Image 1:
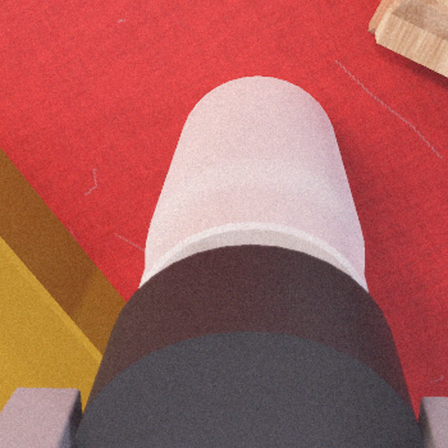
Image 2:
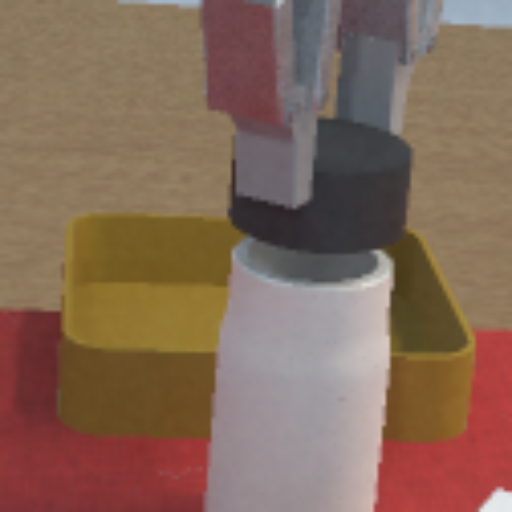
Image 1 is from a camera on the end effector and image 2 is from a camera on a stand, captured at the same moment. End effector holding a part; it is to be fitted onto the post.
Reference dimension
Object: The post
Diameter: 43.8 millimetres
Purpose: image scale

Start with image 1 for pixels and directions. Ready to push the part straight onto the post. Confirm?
Yes. It's lined up and straight, so slide it straight on.
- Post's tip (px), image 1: [253, 332]
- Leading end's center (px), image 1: [252, 370]
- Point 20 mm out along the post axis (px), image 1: [250, 414]
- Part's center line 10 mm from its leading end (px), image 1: [250, 414]
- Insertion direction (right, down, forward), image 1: [0.00, -0.35, 0.93]
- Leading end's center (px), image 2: [316, 221]
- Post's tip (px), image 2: [313, 256]
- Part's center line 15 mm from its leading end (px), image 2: [321, 167]
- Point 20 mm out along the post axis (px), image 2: [319, 185]
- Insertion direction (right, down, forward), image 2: [-0.10, 0.97, 0.22]
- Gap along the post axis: 10.1 mm
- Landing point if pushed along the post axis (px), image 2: [313, 256]
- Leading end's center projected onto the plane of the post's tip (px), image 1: [253, 332]
